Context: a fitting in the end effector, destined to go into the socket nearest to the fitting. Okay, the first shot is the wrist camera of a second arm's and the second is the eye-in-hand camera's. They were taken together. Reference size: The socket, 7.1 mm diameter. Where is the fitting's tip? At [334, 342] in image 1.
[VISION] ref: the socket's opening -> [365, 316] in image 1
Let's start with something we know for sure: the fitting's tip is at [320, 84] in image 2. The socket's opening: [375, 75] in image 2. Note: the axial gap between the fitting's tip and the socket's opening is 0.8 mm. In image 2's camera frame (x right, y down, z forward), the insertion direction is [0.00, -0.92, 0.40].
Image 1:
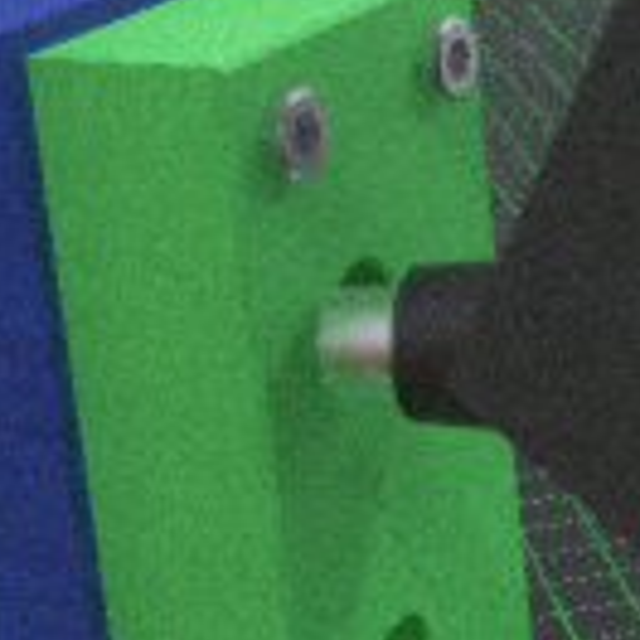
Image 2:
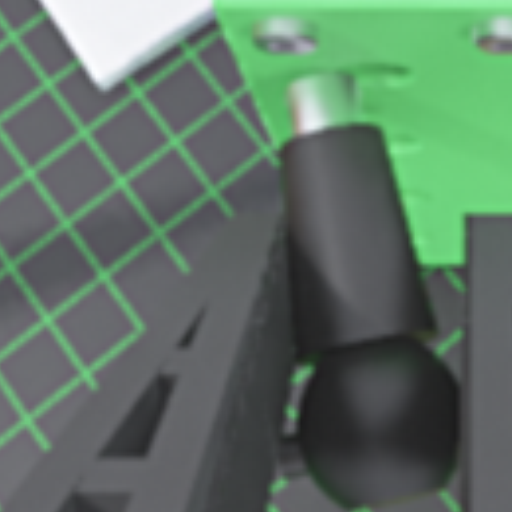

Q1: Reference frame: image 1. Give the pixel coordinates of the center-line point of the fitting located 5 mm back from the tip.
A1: [411, 343]
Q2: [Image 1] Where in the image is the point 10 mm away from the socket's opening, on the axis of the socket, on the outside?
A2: [503, 329]
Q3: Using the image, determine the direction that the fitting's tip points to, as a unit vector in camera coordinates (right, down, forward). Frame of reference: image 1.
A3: [-0.98, -0.01, 0.22]
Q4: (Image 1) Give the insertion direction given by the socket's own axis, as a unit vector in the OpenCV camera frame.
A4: [-0.91, -0.07, 0.41]
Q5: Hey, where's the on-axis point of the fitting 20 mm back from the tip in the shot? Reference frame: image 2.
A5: [360, 304]
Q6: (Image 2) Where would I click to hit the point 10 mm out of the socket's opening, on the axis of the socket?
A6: [372, 184]
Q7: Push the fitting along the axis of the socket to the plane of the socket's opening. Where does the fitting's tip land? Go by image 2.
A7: [320, 75]
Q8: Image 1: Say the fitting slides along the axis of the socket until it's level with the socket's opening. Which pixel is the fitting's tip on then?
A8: [323, 341]
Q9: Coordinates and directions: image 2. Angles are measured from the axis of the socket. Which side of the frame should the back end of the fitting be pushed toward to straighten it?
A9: Left
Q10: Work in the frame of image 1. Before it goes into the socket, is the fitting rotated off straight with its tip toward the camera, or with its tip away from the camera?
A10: It's rotated with its tip toward the camera.
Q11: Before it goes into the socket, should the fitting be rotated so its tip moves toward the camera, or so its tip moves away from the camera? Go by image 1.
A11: It should be rotated so its tip moves away from the camera.
